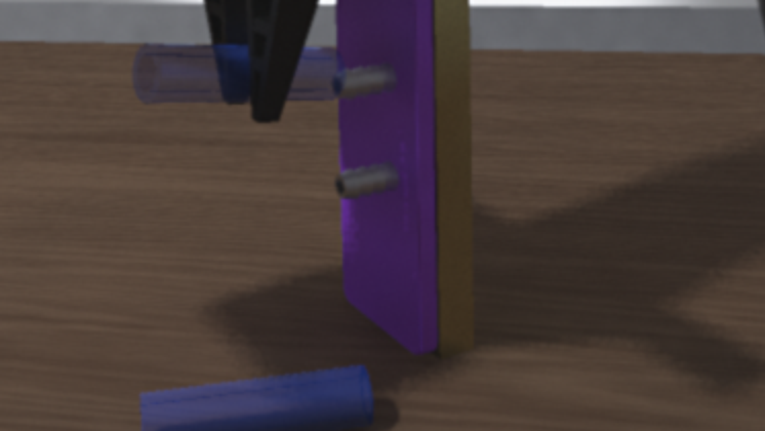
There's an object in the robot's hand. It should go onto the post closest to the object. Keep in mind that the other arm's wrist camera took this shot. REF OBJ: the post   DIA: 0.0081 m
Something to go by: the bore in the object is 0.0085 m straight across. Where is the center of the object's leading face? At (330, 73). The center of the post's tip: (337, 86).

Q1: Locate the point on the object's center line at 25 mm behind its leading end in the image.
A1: (250, 73)

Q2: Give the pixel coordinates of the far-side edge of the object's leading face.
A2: (314, 76)

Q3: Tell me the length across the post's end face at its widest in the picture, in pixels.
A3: 24

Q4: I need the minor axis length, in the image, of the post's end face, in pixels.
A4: 11

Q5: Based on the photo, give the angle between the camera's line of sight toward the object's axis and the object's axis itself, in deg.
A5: 50

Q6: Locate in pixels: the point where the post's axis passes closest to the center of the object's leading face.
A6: (327, 87)

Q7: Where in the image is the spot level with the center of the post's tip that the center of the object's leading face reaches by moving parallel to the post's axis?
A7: (340, 72)

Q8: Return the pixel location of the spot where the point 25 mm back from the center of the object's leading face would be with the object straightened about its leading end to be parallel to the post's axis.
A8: (241, 88)

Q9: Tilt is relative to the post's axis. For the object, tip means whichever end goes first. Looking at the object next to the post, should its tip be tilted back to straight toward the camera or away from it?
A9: Its tip should be tilted back toward the camera.

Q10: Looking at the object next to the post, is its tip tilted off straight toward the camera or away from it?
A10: Its tip is tilted off away from the camera.

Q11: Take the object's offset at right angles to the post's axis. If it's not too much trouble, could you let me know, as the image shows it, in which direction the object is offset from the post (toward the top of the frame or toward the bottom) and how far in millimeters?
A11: Toward the top of the frame, 3.4 mm

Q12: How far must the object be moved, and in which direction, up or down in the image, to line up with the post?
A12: 3.4 mm down

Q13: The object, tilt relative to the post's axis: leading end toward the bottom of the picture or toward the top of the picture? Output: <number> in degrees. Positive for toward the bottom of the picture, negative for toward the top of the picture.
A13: 7

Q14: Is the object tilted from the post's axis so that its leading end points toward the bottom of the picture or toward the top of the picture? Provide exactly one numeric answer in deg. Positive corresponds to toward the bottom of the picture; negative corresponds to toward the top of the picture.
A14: 7

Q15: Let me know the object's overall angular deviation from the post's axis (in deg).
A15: 14
